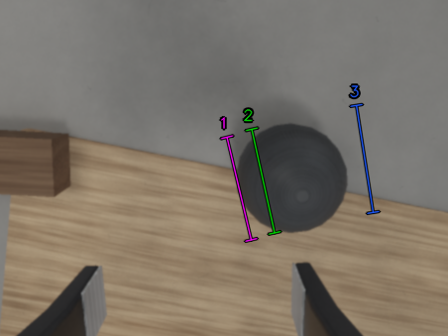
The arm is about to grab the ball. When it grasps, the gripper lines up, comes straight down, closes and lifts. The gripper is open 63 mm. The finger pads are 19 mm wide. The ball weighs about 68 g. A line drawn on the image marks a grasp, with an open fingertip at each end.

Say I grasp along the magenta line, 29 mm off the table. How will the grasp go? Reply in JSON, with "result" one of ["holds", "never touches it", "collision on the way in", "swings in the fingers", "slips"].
{"result": "slips"}
